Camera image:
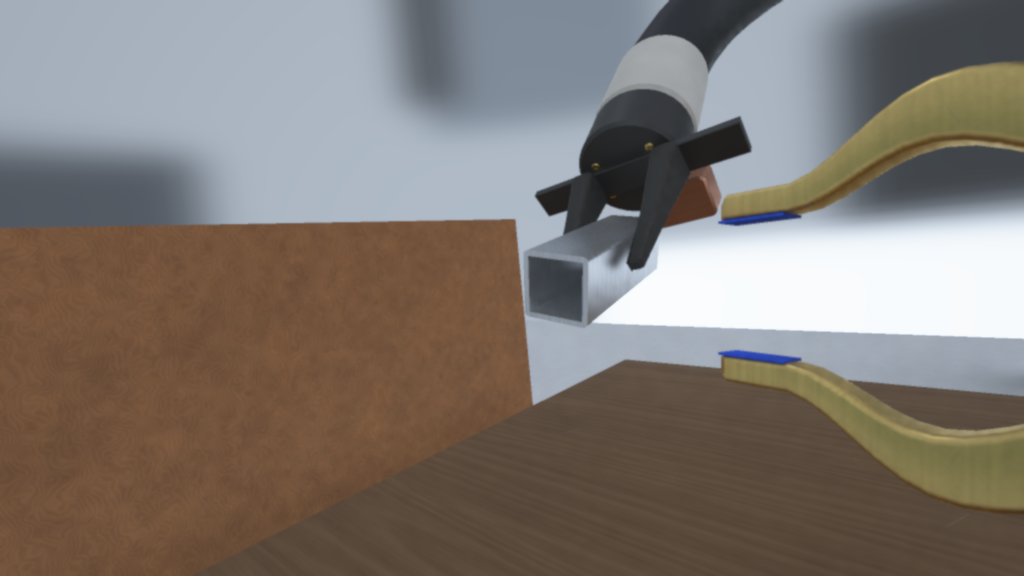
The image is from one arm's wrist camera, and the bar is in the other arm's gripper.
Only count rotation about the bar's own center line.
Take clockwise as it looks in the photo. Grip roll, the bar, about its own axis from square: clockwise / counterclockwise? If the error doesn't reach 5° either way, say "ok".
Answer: Clockwise
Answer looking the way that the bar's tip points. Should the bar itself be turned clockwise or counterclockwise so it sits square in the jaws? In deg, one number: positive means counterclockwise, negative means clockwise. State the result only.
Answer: -19
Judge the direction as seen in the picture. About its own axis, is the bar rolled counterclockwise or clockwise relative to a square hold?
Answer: Clockwise
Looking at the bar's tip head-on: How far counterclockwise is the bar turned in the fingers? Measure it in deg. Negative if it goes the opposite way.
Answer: -19
